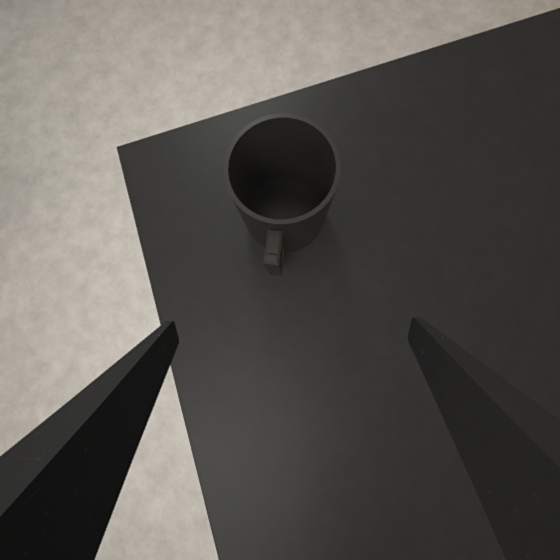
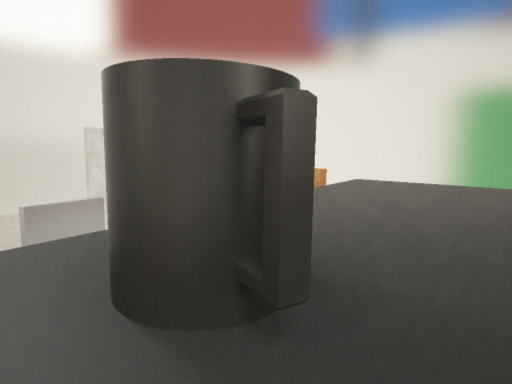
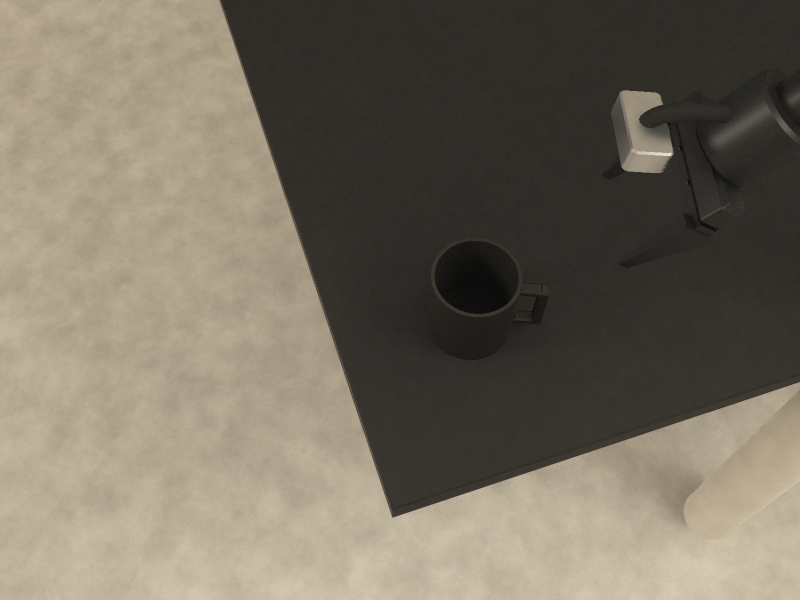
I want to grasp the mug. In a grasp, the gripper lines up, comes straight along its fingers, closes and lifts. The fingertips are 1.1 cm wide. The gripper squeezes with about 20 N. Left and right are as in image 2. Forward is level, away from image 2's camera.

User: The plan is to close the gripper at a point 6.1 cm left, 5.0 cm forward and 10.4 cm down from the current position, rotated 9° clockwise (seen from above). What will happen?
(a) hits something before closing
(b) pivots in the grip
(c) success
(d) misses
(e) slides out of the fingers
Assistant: c
